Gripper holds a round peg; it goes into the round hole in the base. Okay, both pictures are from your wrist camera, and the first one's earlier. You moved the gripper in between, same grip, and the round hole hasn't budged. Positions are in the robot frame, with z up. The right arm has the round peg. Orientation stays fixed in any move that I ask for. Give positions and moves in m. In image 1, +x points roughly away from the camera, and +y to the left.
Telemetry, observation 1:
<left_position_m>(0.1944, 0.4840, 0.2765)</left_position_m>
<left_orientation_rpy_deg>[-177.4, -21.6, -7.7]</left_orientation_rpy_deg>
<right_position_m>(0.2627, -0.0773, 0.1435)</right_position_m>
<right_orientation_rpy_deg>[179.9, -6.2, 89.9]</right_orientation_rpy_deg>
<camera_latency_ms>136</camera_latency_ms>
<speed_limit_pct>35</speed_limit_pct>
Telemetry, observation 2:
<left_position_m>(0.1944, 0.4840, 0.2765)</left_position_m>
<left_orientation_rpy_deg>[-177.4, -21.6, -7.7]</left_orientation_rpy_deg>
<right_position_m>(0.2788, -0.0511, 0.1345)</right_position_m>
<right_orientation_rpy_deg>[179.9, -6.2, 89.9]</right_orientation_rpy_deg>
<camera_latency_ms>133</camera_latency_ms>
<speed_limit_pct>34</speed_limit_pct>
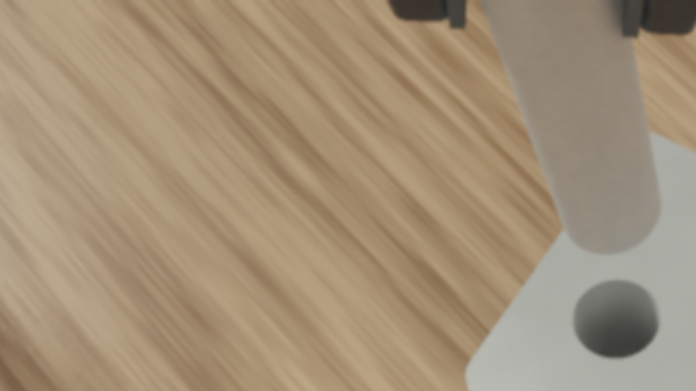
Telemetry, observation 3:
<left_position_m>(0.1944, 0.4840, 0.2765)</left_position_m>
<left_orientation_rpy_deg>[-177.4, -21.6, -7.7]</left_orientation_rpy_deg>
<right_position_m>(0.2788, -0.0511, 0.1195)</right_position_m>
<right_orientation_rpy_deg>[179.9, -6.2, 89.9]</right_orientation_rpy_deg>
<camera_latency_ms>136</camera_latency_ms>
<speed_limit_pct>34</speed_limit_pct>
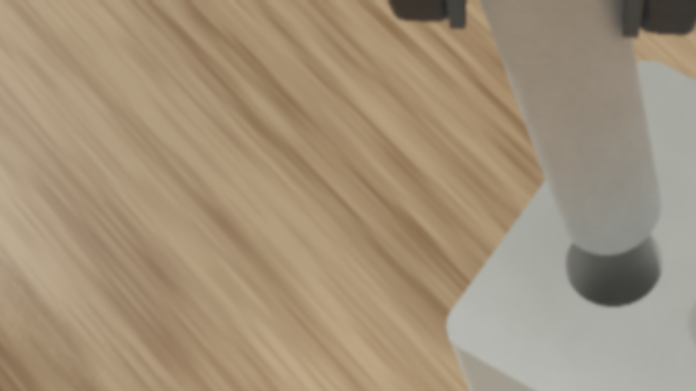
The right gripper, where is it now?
(0.2788, -0.0511, 0.1195)
